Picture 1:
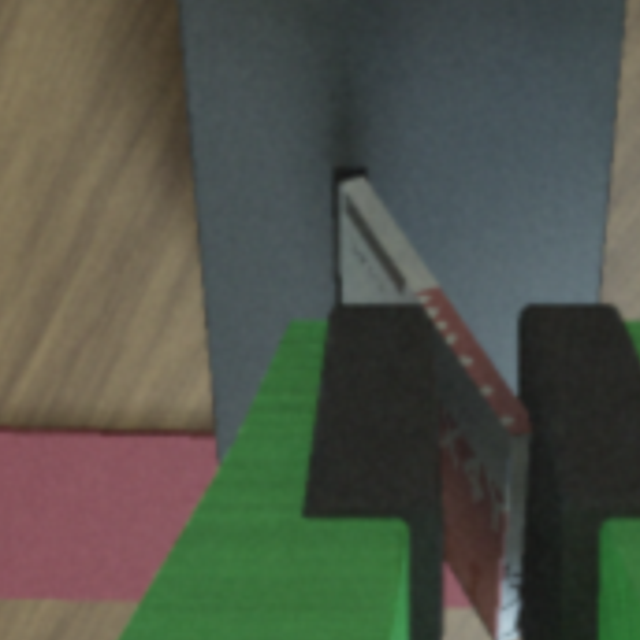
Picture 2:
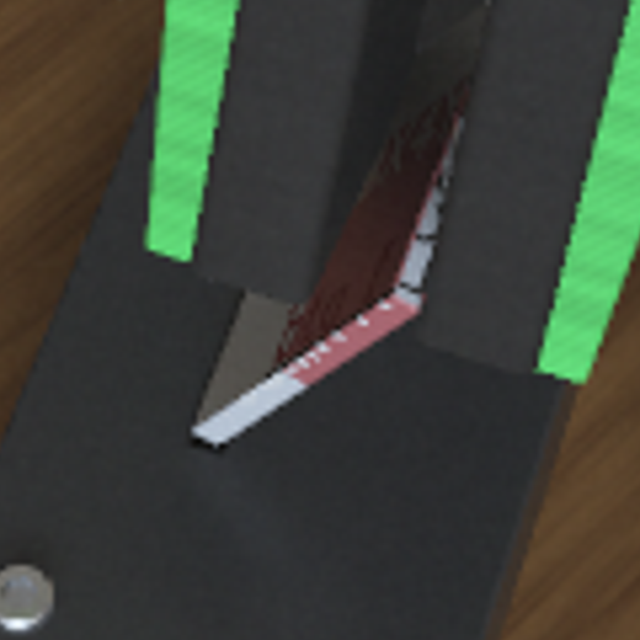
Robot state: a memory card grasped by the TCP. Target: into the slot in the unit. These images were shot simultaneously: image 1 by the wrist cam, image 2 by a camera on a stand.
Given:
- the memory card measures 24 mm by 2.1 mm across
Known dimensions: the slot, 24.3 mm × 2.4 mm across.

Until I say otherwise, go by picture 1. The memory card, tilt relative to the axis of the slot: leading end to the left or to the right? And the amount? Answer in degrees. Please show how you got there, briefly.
Leading end at (351, 285)
30 mm back along its center line: (504, 524)
If it were straight, that would be at (342, 543)
The difference has a component of 161.8 px to the right
At about 13.26 px/mm, that's 161.8 / 13.26 = 12.2 mm
Its rear end leans asin(12.2 / 30) = 24° that way, so its leading end points to the left
=> 24° left

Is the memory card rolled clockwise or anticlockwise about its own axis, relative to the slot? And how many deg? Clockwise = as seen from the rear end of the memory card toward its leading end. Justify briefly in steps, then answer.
Across its leading end, its midline runs from (340, 288) to (362, 282)
Matched to the slot, that would run from (340, 288) to (362, 282)
So it's rolled about 0°
=> 0°

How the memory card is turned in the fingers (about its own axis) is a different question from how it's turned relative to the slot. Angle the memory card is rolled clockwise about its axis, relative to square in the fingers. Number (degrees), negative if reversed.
+1

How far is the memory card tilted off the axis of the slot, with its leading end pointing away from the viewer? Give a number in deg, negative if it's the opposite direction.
-1
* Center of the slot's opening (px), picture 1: (351, 279)
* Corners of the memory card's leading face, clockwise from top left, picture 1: (339, 182), (362, 176), (362, 378), (341, 385)
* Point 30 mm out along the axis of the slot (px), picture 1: (343, 535)
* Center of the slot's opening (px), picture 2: (260, 298)
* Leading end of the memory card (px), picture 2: (260, 292)
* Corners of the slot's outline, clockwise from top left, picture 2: (297, 153), (329, 162), (221, 450), (187, 440)
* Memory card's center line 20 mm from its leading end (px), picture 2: (382, 203)
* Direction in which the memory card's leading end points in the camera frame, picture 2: [-0.41, 0.38, 0.83]
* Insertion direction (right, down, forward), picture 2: [-0.04, 0.56, 0.83]
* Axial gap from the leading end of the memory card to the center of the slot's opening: 0.8 mm
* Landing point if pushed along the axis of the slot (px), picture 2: (260, 297)
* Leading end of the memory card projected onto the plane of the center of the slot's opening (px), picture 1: (351, 279)

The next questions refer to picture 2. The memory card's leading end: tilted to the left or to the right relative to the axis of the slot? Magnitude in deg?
23° left

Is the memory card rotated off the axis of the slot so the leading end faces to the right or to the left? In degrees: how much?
23° left

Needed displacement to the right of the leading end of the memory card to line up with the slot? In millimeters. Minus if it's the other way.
0.0
